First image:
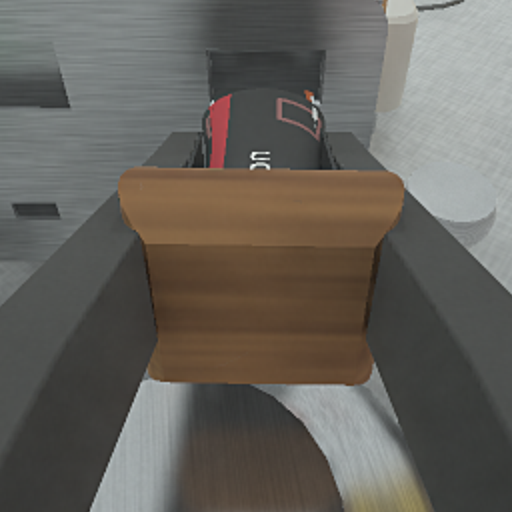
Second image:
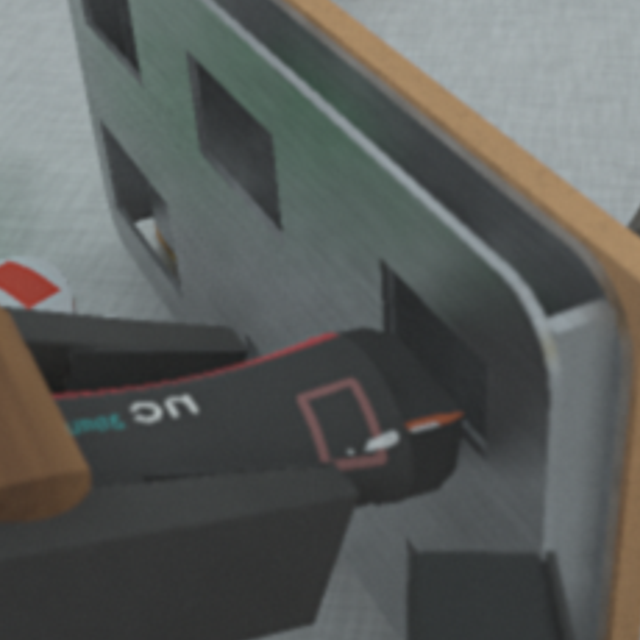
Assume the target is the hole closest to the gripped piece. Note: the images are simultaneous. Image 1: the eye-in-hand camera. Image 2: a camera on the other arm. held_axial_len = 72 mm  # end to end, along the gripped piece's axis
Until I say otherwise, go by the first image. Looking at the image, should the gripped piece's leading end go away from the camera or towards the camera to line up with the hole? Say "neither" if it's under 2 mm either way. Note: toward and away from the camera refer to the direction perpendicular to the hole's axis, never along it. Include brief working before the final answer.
The first image: leading end at [263, 105], hole at [265, 78]
The second image: leading end at [424, 400], hole at [431, 356]
Let g be the gap along the axis, d the offset away from the first image's camera, and s the offset to the right in the first image
s ≈ -0.5 mm
In the first image it looks 7.1 mm out along the axis: 0.56 g + 0.83 d = 7.1
In the second image it looks 3.0 mm out along the axis: 0.92 g + 0.25 d - 0.29 s = 3.0
Solving: g = 1.0 mm, d = 7.9 mm
So: Towards

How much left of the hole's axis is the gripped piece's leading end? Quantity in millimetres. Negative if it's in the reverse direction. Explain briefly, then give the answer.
Leading end at [263, 105], hole at [265, 78]
Gap along the axis ≈ 0.9 mm
Pushed straight in, it lands at [263, 103]
Its miss has a component of 1.9 px left
Scale that way ≈ 3.84 px/mm
Offset = 1.9 / 3.84 = 0.5 mm
So: +0.5

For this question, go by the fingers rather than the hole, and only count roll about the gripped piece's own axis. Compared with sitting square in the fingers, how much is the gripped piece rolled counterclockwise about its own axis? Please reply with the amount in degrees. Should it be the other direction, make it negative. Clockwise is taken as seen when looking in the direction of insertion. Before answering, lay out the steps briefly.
Across its leading end, its midline runs from [224, 105] to [303, 106]
Square in the fingers, that would run from [224, 105] to [303, 105]
So it's rolled about 1° clockwise
So: -1

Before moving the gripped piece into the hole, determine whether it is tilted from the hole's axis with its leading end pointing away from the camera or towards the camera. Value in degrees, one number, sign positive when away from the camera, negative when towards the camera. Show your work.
Leading end at [263, 105]
50 mm back along its center line: [261, 231]
If it were straight, that would be at [263, 255]
The difference has a component of 22.5 px towards the camera
At about 3.3 px/mm, that's 22.5 / 3.3 = 6.8 mm
Its tail end leans asin(6.8 / 50) = 8° that way, so its leading end points away from the camera
So: +8
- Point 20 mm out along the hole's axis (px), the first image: [265, 127]
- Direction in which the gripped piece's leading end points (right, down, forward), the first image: [0.01, -0.56, 0.83]
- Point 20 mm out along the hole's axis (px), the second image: [302, 403]
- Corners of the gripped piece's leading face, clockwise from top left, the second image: [394, 334], [465, 413], [456, 469], [388, 388]
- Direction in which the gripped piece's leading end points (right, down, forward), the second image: [0.87, -0.20, 0.45]
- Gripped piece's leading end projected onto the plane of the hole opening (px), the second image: [430, 398]

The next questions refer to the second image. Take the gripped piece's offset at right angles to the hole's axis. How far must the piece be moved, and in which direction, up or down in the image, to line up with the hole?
5.5 mm up

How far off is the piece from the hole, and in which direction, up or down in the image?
5.5 mm down
